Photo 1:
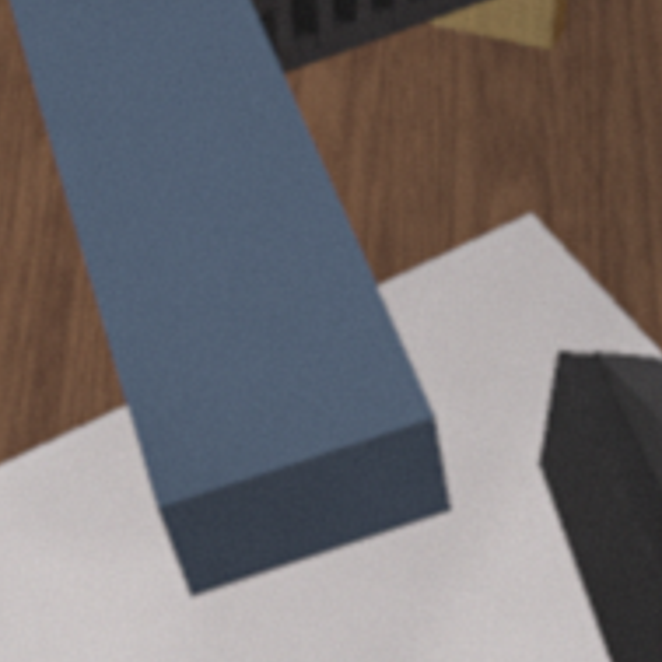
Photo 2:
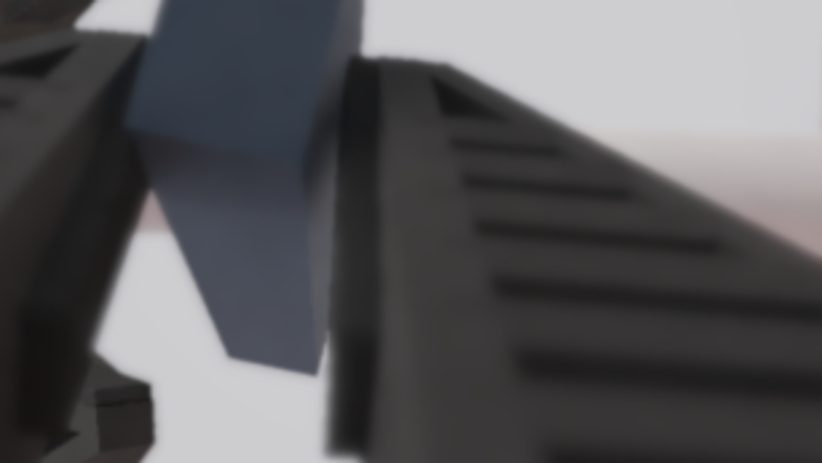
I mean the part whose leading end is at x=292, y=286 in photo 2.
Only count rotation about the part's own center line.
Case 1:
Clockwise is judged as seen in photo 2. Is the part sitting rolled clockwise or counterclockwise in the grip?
clockwise

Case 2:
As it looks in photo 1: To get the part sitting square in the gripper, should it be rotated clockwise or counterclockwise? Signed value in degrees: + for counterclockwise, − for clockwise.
-8
